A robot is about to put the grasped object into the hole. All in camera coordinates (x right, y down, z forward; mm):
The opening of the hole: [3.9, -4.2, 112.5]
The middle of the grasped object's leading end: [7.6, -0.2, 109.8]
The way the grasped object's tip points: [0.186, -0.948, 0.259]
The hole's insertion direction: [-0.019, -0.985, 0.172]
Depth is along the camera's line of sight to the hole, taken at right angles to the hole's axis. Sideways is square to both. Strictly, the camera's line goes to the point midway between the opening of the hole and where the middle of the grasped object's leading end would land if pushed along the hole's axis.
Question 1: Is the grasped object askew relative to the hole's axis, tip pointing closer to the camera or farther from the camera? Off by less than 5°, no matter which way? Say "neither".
farther
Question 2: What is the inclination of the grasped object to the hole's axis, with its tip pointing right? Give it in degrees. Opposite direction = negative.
11
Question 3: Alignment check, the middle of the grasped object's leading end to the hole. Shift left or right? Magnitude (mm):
left, 4 mm
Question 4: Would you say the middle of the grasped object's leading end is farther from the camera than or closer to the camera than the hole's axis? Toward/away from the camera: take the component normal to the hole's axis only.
closer
